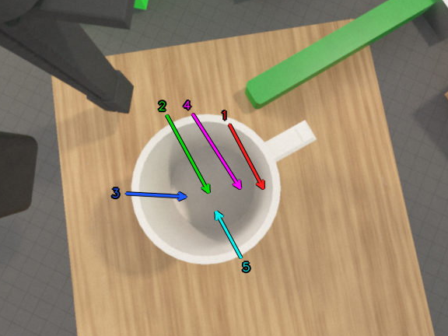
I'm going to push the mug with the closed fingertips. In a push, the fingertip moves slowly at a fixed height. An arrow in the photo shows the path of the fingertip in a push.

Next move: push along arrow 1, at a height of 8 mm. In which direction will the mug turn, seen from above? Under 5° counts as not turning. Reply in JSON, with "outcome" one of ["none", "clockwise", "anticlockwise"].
{"outcome": "clockwise"}

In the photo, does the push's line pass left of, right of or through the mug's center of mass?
Right of it

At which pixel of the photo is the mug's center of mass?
[219, 182]

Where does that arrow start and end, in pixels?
From [229, 124] to [263, 187]
